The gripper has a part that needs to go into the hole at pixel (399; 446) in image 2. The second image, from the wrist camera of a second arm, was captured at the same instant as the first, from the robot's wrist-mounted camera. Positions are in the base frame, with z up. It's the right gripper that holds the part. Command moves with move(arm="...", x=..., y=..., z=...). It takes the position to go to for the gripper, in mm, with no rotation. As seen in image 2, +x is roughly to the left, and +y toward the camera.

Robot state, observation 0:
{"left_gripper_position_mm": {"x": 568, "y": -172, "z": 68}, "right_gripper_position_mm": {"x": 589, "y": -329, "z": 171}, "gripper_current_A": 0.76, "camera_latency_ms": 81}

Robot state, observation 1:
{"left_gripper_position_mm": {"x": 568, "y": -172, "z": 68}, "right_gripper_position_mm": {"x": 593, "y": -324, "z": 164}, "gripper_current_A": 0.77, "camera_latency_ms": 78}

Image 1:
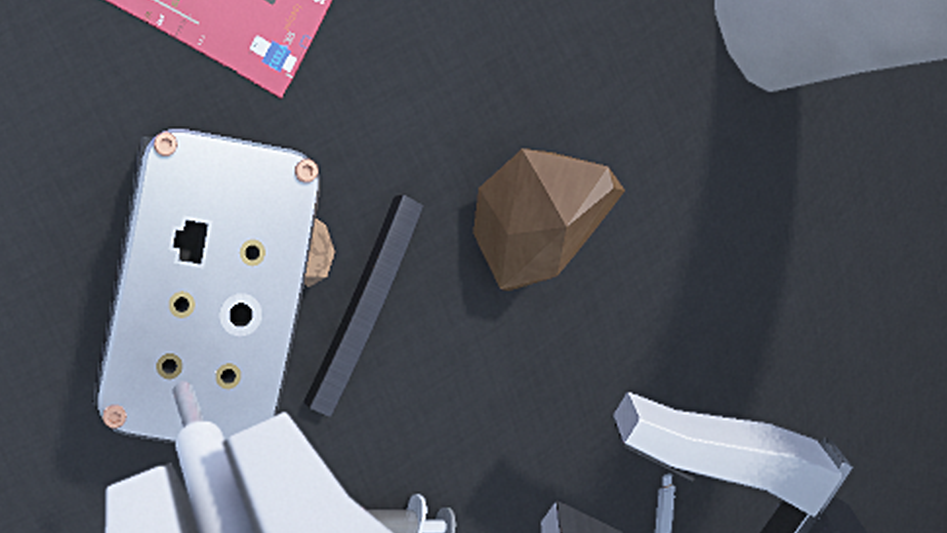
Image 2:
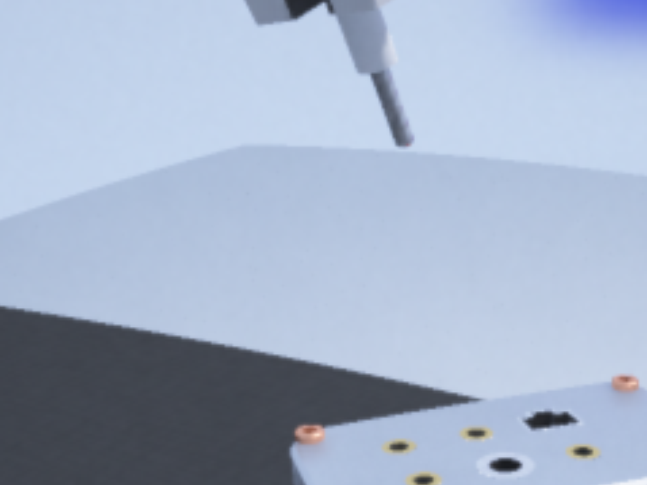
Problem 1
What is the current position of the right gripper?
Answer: {"x": 593, "y": -324, "z": 164}
